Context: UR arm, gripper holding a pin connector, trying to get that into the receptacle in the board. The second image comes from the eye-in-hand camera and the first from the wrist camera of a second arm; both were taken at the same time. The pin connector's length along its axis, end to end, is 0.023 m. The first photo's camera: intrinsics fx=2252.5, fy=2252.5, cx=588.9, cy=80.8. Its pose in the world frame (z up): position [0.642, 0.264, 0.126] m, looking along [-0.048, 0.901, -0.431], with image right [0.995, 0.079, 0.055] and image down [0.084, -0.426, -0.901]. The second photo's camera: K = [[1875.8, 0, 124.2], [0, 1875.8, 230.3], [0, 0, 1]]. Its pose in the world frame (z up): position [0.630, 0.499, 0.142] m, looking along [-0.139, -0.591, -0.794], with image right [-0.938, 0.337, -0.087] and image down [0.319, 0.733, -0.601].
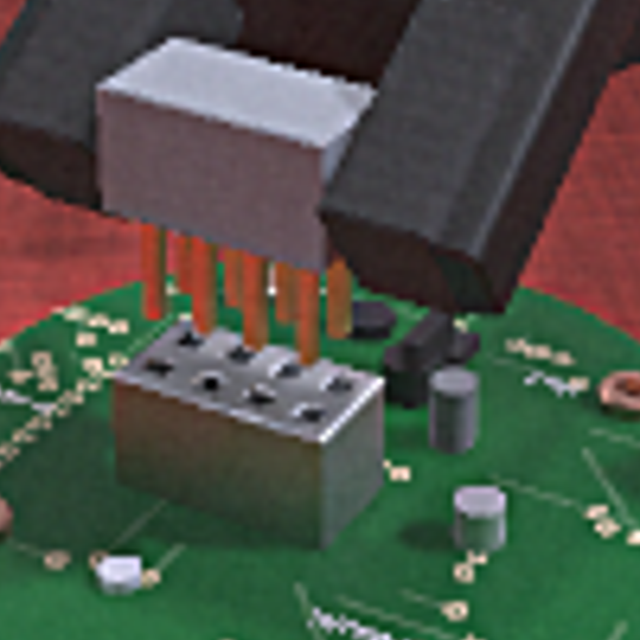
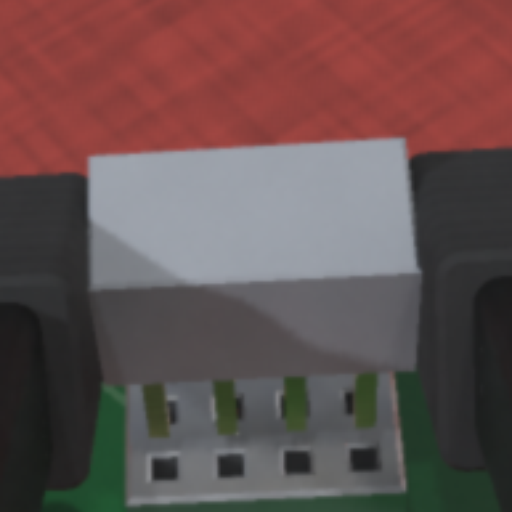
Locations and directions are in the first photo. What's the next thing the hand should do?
It's lined up and straight, so slide it straight in.
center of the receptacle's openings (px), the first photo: [249, 374]
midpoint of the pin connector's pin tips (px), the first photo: [247, 324]
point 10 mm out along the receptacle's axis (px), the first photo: [247, 276]
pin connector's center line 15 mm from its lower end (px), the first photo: [245, 171]
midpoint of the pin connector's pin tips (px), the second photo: [260, 395]
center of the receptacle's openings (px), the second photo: [262, 433]
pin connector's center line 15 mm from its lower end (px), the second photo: [253, 279]
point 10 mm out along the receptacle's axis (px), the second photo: [258, 362]
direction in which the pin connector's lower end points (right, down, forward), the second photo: [0.09, 0.60, 0.79]
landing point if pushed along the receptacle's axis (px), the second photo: [262, 431]
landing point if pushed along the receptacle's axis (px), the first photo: [247, 375]

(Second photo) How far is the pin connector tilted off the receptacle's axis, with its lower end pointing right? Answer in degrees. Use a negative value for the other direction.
0
